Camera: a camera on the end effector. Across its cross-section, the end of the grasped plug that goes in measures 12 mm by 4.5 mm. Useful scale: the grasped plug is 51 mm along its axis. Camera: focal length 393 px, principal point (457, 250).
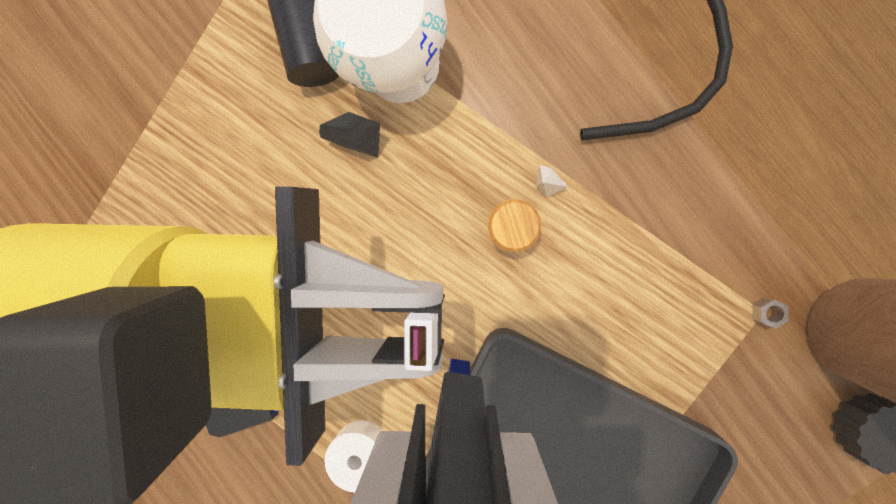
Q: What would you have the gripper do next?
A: Swing the grasped plug's back end 6° left and 3° to the near side, pivoting on its tip. Twist it 9° counterclockwise, as seen from its back end. Move the grasped plug 12.7 mm left and 6.7 mm to the far side. Then push it straight in.
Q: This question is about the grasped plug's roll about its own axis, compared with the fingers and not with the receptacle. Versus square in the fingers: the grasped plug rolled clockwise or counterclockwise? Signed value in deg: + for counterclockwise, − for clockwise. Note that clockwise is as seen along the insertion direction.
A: -9
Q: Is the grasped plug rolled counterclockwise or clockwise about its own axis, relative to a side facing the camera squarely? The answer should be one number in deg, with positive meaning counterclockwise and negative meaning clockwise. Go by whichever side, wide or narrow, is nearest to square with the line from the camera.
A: -9
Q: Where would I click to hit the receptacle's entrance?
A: (417, 346)
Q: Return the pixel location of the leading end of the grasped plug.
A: (456, 383)
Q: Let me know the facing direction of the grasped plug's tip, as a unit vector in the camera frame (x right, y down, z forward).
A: [0.00, -0.20, 0.98]
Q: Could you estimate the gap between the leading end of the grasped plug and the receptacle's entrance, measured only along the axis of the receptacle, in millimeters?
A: 28.1 mm
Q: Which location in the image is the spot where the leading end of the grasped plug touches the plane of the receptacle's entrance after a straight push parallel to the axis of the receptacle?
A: (464, 340)
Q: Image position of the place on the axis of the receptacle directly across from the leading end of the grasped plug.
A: (395, 389)
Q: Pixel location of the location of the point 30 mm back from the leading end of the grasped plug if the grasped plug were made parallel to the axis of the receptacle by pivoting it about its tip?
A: (438, 471)
